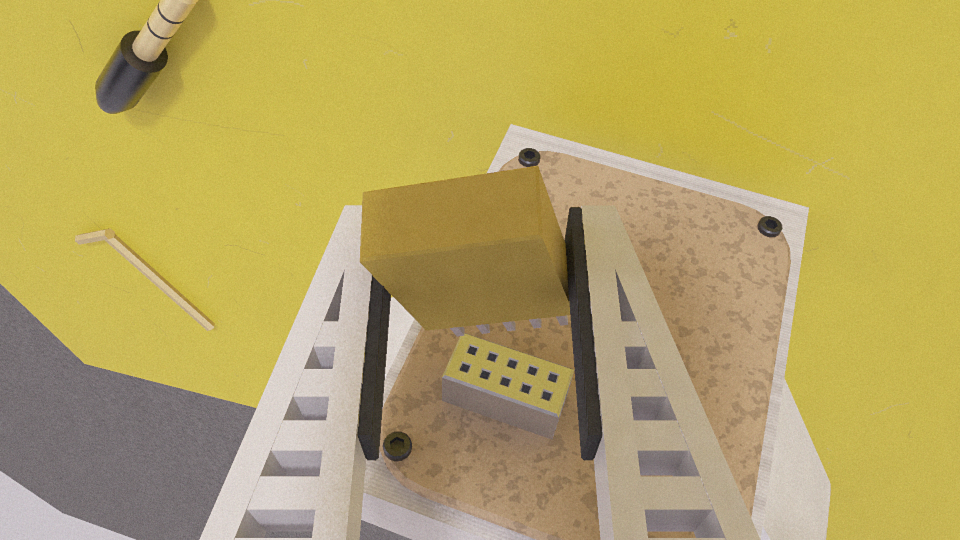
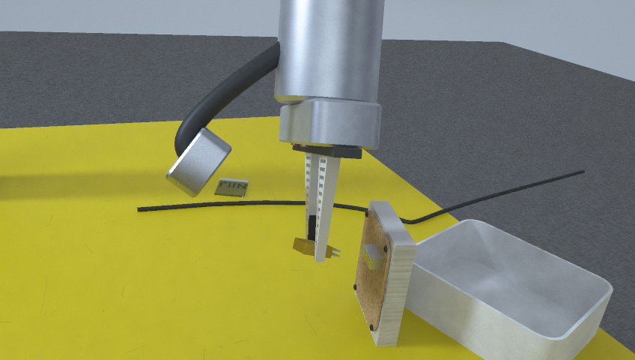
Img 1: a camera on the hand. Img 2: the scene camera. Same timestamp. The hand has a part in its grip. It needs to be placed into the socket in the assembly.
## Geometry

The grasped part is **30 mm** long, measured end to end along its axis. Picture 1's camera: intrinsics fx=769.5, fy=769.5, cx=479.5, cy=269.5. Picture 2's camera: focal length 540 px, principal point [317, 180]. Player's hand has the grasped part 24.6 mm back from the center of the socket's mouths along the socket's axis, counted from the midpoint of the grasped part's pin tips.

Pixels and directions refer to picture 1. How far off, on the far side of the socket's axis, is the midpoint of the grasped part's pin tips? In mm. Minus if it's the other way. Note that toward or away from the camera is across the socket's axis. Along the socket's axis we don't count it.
-5
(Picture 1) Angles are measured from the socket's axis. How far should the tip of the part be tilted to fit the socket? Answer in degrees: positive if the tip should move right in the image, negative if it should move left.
-14°
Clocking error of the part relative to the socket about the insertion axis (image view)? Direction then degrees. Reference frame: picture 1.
CCW 20 deg
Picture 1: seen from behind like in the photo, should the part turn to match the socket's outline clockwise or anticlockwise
clockwise
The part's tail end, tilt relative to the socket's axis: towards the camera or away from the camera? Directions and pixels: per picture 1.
towards
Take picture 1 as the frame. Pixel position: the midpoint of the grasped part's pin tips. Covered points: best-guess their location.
[511, 314]
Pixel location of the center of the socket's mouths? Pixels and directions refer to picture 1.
[508, 372]
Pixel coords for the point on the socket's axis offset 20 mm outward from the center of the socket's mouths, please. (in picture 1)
[518, 304]
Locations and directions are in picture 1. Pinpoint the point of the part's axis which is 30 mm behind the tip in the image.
[447, 212]
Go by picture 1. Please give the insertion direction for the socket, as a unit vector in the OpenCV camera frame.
[-0.04, 0.59, 0.81]
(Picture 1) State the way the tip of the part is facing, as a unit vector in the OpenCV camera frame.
[0.24, 0.39, 0.89]
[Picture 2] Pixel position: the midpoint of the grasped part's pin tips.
[335, 251]
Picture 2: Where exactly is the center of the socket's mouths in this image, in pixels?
[366, 256]
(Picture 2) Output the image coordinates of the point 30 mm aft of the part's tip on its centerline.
[299, 245]
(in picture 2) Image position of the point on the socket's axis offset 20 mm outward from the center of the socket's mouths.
[340, 257]
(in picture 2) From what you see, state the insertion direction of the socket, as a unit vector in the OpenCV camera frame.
[0.98, 0.01, 0.21]
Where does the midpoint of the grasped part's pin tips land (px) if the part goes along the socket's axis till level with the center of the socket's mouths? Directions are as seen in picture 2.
[367, 251]
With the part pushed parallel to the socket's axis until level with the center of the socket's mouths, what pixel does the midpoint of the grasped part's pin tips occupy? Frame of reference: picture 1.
[500, 397]
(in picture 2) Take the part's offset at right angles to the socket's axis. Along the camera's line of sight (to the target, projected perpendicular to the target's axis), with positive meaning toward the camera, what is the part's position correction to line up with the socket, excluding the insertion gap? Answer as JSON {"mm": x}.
{"mm": -2}
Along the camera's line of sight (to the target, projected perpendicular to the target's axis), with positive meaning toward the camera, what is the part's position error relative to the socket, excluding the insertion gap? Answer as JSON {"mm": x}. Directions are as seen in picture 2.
{"mm": 2}
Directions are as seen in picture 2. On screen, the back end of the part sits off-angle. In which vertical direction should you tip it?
Down
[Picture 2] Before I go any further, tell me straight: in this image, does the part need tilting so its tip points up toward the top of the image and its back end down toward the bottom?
Yes
